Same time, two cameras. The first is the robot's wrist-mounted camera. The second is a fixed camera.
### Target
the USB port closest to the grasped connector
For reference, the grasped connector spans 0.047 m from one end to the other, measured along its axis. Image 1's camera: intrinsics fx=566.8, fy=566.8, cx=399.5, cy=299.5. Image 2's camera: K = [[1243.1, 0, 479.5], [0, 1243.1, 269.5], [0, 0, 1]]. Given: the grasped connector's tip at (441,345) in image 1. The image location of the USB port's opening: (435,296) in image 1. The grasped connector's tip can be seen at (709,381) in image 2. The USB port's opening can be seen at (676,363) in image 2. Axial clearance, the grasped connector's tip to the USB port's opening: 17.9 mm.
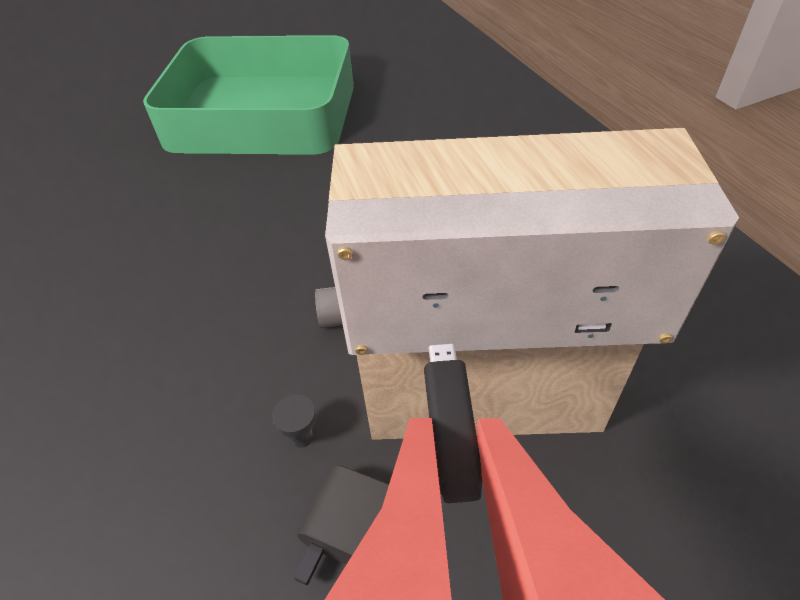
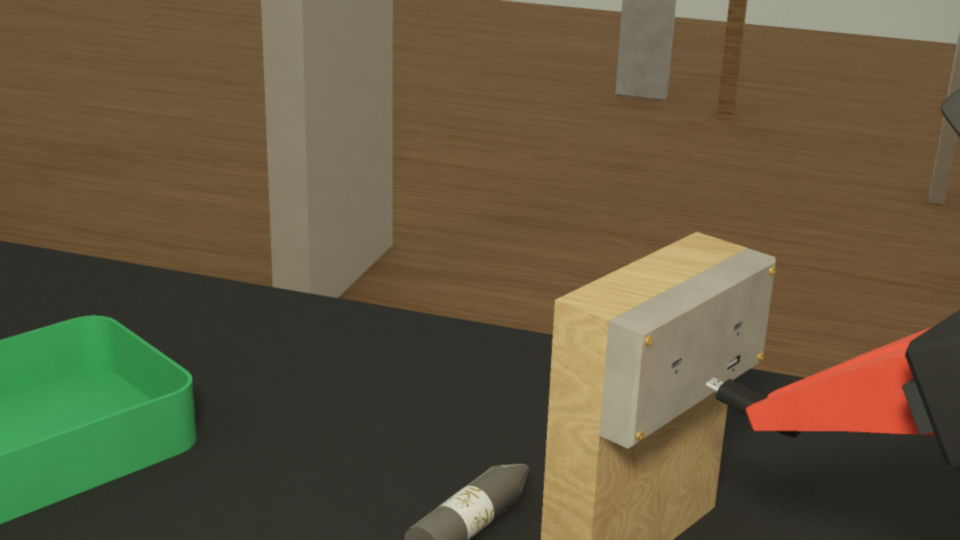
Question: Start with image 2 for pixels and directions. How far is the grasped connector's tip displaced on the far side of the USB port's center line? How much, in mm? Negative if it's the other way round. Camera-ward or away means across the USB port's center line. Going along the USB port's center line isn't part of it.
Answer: 2.5
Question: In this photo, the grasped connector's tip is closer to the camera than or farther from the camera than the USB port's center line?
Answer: Farther
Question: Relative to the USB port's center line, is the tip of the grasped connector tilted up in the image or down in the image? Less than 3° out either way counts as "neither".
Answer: Up
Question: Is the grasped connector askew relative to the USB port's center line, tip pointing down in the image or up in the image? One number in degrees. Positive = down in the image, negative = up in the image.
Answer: -6.0
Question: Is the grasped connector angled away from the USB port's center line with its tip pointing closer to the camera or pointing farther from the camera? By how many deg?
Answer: 7.9° closer
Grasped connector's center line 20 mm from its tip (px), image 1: (449,405)
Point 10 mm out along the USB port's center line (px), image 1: (437,319)
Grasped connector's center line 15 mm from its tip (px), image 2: (737,396)
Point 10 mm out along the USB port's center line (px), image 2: (694,370)
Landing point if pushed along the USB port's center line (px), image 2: (677,368)
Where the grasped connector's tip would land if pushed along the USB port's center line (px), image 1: (438,302)
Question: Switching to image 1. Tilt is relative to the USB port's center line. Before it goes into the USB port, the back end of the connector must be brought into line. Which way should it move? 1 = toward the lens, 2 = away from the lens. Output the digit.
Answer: 1
